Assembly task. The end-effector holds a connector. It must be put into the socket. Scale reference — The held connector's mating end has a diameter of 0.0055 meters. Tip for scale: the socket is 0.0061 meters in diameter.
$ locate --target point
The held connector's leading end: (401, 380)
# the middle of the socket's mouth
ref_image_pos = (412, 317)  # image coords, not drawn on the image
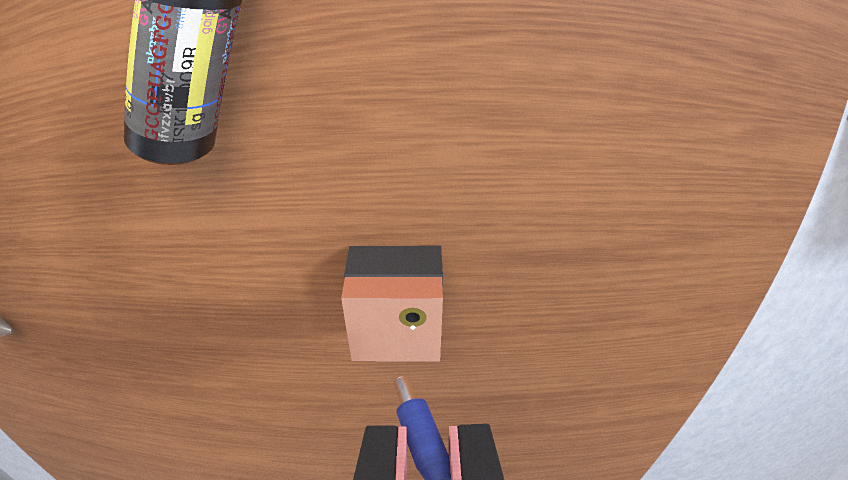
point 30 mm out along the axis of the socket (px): (411, 376)
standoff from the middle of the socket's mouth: 0.0457 m
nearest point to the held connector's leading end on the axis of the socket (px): (411, 413)
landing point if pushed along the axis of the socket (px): (404, 281)

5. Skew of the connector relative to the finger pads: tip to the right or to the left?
left

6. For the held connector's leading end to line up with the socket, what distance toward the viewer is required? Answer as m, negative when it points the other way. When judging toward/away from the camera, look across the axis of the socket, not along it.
-0.0197

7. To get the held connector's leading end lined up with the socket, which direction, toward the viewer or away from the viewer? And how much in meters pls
0.0197 m away

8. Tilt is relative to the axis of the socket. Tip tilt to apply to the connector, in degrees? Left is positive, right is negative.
-18°
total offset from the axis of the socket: 0.0200 m
